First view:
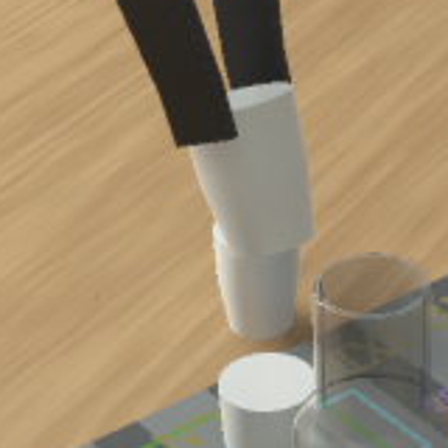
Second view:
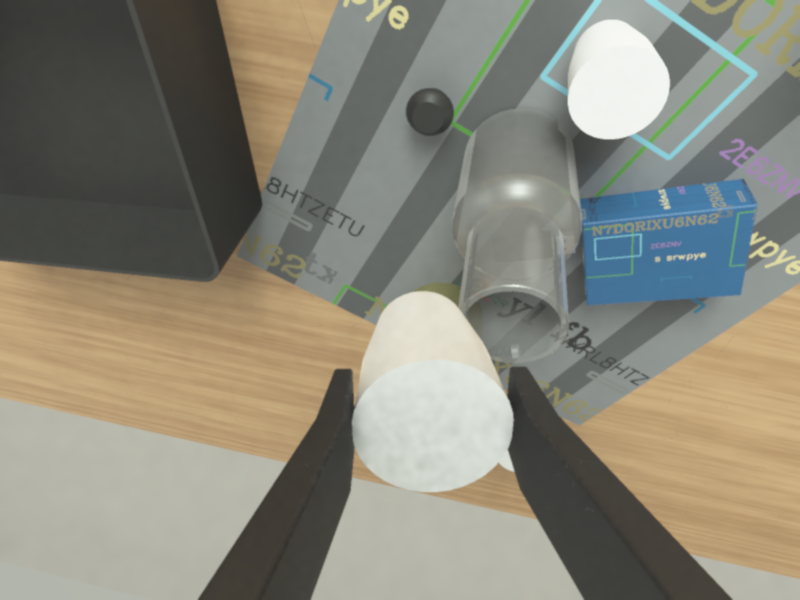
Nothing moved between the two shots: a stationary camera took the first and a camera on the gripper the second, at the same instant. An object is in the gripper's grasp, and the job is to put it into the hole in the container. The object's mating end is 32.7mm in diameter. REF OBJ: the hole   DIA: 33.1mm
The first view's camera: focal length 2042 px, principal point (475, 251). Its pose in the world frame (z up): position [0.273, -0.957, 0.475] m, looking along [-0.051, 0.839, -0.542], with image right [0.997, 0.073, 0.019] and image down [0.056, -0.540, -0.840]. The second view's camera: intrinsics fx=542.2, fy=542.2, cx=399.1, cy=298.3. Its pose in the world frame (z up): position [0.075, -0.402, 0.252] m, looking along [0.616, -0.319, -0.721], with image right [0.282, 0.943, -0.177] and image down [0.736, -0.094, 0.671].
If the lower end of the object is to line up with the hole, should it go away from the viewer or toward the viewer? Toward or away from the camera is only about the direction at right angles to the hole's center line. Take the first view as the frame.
Away

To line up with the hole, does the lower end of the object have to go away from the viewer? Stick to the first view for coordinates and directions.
Yes

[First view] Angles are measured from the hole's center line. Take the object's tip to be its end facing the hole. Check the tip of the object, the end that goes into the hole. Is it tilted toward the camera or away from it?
Toward the camera

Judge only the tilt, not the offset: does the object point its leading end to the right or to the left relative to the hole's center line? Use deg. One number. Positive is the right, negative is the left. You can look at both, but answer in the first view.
12

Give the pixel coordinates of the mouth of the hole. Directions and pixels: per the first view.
(372, 284)

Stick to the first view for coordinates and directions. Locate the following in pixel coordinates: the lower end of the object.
(273, 243)

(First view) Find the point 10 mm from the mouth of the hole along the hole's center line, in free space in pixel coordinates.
(371, 257)

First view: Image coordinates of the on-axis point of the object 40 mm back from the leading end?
(239, 115)

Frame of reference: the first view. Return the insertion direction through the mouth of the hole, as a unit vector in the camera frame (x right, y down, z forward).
[-0.02, 0.84, 0.54]

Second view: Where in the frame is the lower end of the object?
(421, 332)

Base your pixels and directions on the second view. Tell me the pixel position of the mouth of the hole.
(511, 327)

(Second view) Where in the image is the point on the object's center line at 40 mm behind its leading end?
(431, 415)

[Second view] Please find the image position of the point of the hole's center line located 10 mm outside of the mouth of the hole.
(510, 348)

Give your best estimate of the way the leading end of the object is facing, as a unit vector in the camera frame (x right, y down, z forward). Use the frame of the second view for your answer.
[-0.02, -0.41, 0.91]

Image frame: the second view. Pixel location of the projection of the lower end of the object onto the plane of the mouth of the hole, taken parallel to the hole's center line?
(433, 273)

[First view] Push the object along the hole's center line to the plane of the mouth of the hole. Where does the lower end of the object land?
(276, 317)

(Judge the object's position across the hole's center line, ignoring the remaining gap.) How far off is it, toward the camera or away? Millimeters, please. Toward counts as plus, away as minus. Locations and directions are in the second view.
+20 mm

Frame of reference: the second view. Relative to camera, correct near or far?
Far
